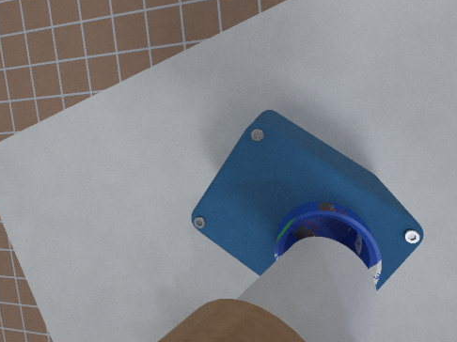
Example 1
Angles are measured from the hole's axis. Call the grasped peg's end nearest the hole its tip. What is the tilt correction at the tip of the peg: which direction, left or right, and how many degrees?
Left, 19°
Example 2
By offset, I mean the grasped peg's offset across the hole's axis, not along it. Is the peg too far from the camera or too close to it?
Too close to the camera, by 1.0 mm.
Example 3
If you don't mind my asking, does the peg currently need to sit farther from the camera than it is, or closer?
farther
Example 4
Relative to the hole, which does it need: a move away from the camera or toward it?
away
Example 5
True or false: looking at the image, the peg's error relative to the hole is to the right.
False
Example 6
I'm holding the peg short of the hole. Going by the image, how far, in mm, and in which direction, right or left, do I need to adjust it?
0.7 mm, right
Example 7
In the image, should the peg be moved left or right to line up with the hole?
Right
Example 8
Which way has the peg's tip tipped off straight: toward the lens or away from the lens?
Away from the lens, by 12°.
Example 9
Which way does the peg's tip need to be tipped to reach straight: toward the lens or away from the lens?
Toward the lens, by 12°.
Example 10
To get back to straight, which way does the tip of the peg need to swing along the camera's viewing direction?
Toward the camera
